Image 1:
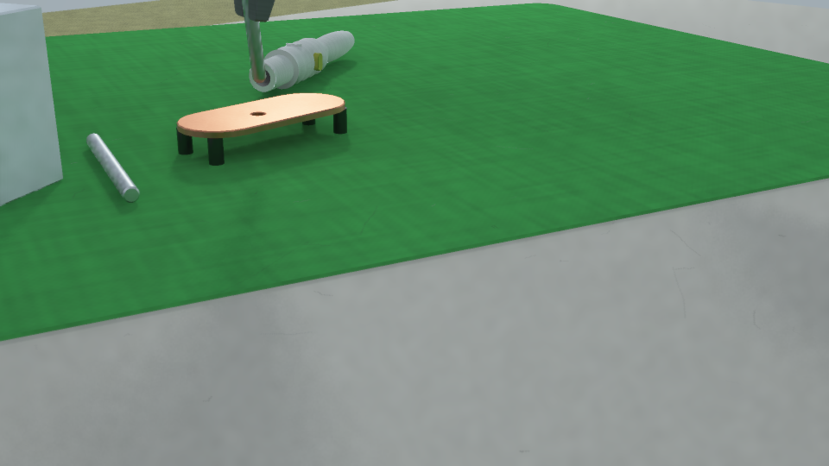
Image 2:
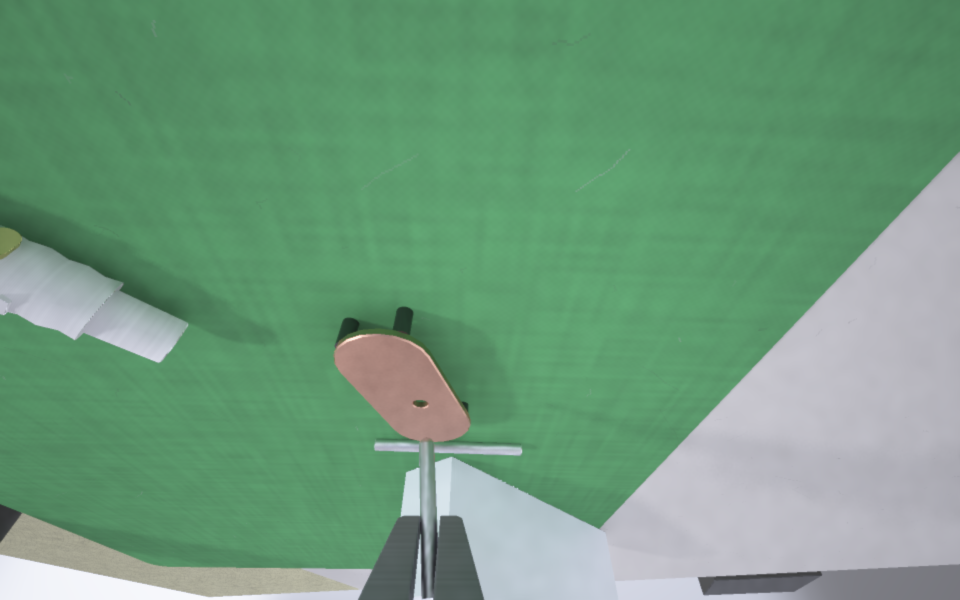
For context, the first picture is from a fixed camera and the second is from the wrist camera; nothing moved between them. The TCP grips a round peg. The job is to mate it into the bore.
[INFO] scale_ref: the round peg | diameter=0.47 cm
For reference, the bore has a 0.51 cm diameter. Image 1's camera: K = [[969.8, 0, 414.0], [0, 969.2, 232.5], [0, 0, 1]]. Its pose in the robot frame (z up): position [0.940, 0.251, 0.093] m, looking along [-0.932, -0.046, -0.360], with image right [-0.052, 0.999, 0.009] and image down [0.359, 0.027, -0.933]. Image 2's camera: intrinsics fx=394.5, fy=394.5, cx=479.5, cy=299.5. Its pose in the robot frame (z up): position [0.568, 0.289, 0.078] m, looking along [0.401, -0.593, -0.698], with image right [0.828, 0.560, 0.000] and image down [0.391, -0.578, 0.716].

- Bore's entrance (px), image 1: (258, 113)
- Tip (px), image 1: (260, 82)
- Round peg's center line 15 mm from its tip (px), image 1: (254, 39)
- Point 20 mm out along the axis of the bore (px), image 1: (255, 55)
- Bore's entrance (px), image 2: (420, 404)
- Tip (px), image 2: (426, 437)
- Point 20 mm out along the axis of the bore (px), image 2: (413, 465)
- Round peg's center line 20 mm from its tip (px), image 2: (428, 509)
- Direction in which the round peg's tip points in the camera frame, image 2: [-0.11, -0.80, 0.60]
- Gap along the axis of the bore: 11 mm
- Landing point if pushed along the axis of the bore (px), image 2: (429, 404)
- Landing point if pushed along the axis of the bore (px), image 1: (261, 115)

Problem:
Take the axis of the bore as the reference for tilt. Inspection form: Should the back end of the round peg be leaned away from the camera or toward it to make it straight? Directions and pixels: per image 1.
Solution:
The back end should be leaned 8.5° away from the camera.

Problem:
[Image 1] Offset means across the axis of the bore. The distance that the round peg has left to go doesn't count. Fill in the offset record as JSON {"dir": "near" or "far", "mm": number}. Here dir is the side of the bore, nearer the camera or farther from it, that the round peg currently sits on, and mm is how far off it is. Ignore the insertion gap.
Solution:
{"dir": "near", "mm": 3}

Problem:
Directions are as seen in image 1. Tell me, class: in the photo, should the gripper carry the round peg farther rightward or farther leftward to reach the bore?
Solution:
It should carry it farther leftward.

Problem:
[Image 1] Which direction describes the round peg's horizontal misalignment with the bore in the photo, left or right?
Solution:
Right
